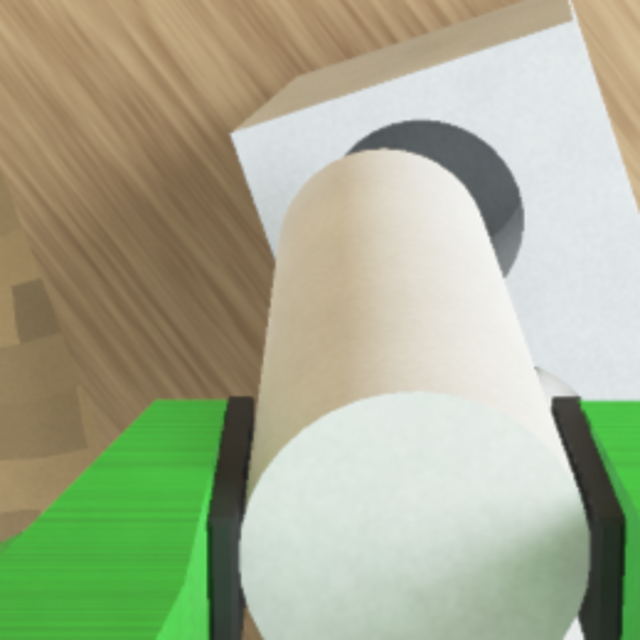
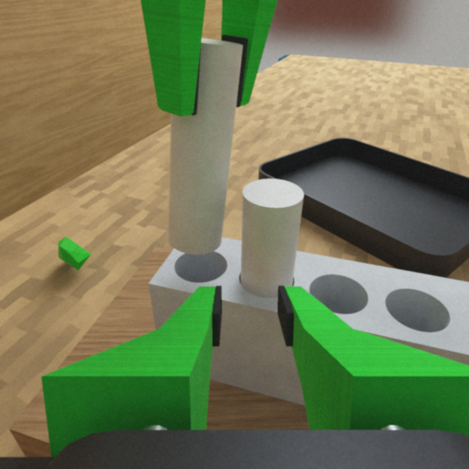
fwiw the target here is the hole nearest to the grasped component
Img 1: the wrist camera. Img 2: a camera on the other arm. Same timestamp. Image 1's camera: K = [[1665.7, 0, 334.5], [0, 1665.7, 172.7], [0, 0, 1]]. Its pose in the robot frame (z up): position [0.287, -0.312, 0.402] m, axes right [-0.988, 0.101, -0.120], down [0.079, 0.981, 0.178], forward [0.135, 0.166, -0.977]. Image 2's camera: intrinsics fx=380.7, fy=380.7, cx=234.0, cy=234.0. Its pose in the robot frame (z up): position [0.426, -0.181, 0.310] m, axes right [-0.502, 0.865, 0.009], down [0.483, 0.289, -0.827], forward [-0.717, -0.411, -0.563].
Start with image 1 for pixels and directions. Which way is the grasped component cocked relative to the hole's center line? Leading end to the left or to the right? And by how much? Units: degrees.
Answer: Left, 7°

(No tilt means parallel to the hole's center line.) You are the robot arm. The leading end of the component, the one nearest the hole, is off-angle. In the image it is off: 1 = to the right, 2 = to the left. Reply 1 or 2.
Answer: 2

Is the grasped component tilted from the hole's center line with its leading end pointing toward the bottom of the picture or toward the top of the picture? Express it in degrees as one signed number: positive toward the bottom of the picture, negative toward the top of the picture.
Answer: -2

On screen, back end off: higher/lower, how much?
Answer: Lower, 2°

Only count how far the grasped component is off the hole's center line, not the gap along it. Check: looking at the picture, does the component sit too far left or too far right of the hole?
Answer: Too far left

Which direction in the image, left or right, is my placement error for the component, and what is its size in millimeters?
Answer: Left, 3.7 mm
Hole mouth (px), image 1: [422, 220]
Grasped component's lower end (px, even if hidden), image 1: [382, 249]
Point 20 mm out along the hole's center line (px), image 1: [410, 254]
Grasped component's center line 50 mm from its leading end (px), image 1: [397, 392]
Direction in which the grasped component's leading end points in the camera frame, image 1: [0.00, -0.22, 0.98]
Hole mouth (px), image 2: [200, 265]
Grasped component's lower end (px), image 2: [194, 241]
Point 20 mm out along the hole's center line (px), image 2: [199, 231]
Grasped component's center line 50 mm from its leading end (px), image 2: [201, 135]
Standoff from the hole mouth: 16.6 mm
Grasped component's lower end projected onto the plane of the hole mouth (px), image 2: [196, 269]
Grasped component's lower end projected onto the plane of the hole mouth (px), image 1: [393, 220]

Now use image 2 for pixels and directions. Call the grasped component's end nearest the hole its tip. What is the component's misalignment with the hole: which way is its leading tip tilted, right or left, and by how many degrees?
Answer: Left, 6 degrees

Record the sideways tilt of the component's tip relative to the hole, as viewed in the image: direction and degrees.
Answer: Left, 6°
